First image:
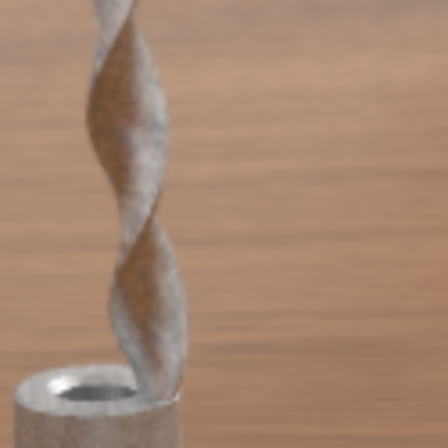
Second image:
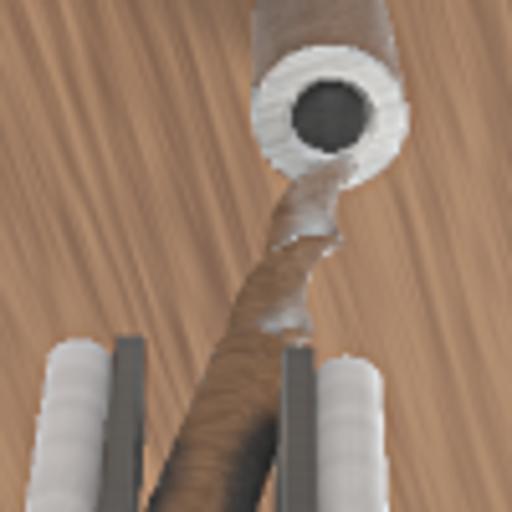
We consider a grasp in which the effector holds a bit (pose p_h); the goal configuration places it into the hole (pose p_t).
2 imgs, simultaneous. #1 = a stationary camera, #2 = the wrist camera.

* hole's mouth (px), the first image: [96, 387]
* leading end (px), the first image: [156, 385]
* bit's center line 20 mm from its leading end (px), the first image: [131, 156]
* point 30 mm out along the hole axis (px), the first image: [85, 27]
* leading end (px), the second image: [327, 177]
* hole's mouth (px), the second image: [329, 120]
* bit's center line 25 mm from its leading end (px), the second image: [280, 301]
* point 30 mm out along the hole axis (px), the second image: [344, 276]
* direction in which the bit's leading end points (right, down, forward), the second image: [0.24, -0.22, 0.94]
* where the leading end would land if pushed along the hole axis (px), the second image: [327, 174]
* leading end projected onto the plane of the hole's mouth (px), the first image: [156, 392]

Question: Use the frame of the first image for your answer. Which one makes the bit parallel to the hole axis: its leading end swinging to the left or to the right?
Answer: left

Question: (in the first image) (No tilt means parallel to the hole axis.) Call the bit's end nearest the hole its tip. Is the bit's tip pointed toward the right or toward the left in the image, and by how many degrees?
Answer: Toward the right, 5°

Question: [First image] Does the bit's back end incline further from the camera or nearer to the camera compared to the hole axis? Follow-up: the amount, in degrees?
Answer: 9 deg nearer

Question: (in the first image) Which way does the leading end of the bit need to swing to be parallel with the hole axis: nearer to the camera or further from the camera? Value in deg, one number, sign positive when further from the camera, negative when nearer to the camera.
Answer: -9

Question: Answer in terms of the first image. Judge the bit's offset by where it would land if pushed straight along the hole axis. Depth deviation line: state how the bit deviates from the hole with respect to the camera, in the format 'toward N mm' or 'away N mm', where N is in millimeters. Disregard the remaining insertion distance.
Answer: toward 2 mm

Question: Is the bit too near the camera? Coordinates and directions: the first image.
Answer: Yes

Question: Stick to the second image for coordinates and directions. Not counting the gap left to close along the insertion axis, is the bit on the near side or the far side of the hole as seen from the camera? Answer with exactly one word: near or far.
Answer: far

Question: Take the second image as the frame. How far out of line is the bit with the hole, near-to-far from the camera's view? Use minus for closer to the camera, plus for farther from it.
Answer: +5 mm
